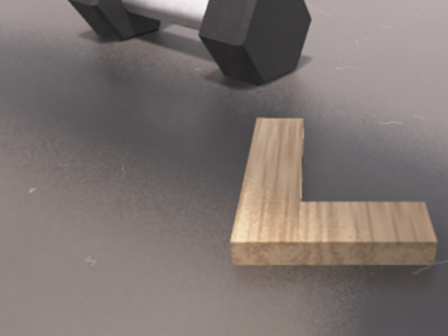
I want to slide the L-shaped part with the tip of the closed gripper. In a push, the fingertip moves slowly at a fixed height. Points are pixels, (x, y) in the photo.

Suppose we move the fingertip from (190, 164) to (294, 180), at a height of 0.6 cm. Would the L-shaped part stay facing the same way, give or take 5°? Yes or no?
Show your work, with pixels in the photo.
In the photo, it goes mostly right.
The center of mass is at (301, 194).
The push's line passes above the center of mass.
Pushing right, above the center of mass, turns it clockwise.
Answer: No
